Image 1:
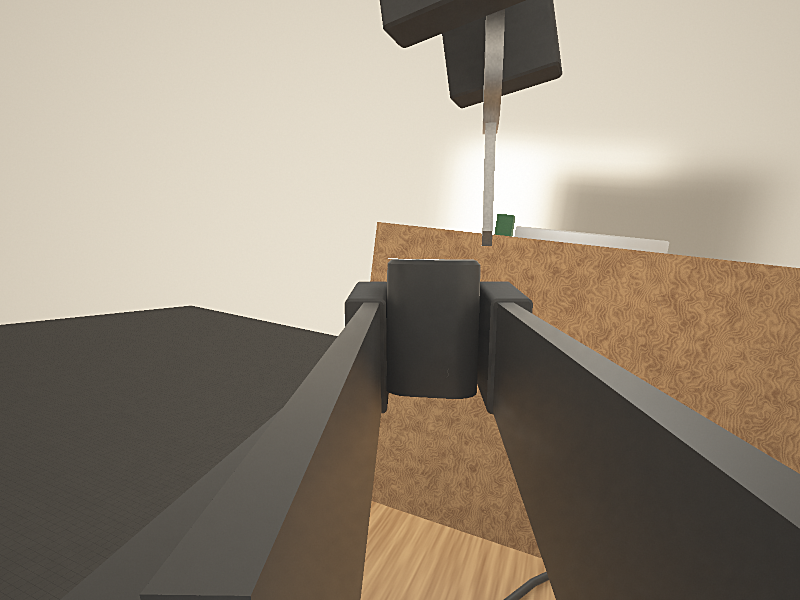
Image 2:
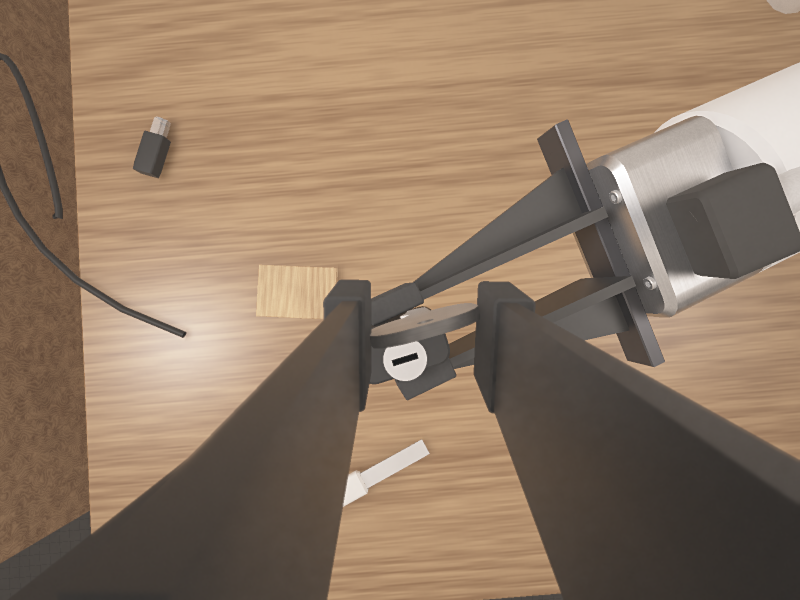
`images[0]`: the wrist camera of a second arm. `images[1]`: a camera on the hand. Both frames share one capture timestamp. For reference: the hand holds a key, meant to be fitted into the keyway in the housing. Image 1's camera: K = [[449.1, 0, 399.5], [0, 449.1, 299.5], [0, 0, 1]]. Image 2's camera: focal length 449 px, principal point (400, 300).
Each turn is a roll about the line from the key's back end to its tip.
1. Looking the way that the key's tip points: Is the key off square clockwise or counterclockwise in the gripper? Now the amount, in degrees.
Counterclockwise, 16°

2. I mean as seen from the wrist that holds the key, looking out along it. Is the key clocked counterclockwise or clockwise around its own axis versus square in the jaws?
Counterclockwise

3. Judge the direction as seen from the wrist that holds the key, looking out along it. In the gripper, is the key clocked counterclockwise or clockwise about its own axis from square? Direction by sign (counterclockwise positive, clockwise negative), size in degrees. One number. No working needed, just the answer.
+16
